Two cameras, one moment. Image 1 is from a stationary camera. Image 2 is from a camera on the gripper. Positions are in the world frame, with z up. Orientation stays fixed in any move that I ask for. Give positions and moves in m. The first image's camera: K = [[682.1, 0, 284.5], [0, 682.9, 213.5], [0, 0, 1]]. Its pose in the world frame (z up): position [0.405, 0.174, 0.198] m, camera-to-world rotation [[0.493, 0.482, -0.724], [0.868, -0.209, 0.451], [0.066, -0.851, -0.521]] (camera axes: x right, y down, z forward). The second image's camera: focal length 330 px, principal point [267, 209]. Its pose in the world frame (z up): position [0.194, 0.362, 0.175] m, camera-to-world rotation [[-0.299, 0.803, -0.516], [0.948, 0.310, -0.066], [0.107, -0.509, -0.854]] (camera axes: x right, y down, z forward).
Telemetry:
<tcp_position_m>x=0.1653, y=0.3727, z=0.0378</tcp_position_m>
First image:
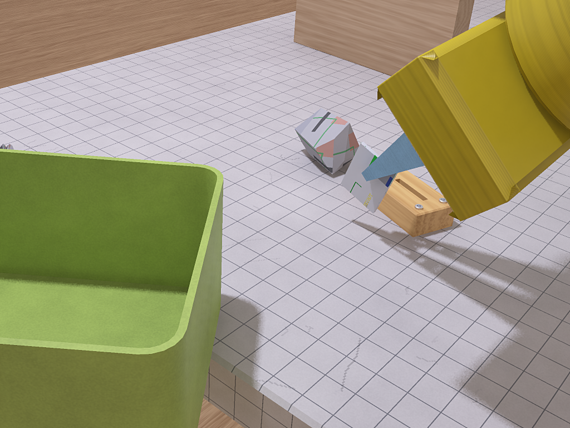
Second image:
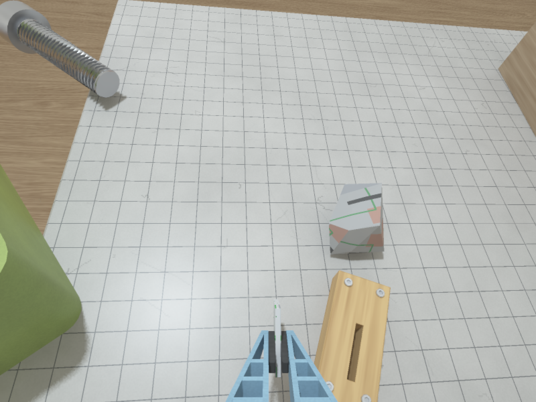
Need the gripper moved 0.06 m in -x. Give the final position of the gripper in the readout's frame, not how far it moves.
x=0.1053, y=0.3727, z=0.0378
